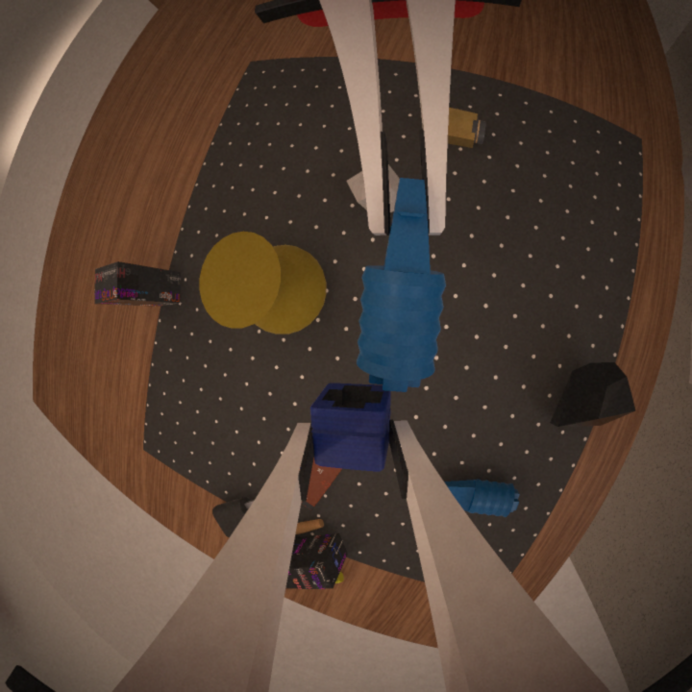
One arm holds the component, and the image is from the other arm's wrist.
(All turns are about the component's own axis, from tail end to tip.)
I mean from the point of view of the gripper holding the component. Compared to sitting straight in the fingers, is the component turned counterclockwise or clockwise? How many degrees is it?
Counterclockwise, 5.4 degrees

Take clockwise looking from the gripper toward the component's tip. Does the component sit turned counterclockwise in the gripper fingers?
Yes
